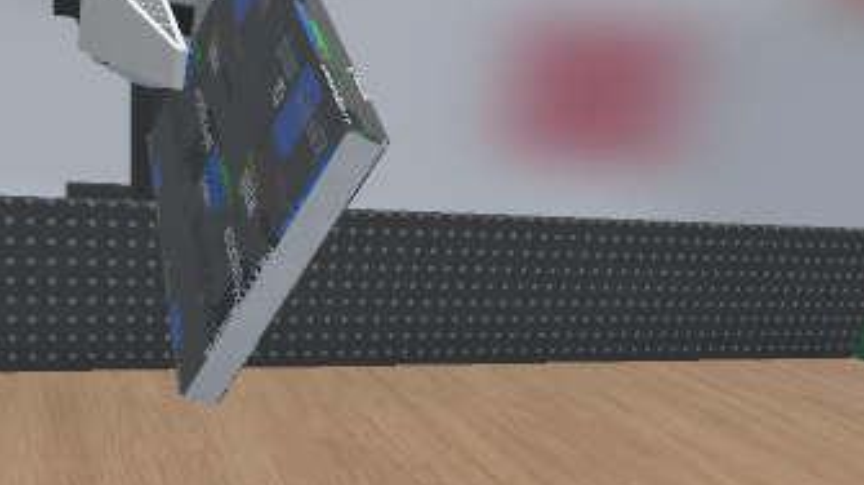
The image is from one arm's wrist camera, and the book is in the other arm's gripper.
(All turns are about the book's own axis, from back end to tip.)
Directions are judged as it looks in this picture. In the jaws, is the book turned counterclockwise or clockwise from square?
clockwise
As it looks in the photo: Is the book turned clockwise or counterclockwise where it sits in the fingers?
clockwise
